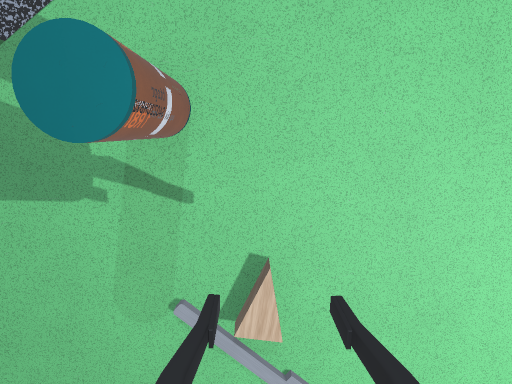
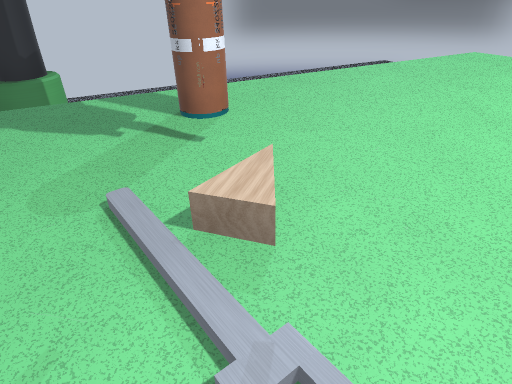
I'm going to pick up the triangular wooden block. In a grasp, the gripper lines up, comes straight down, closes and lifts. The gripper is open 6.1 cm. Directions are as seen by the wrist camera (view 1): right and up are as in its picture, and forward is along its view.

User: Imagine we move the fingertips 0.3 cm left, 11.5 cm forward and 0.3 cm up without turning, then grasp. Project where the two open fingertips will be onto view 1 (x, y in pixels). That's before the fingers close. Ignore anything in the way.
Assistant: (231, 253) and (297, 254)

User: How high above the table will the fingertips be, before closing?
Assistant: 1.1 cm

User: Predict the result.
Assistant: The fingers miss it, and close on air.
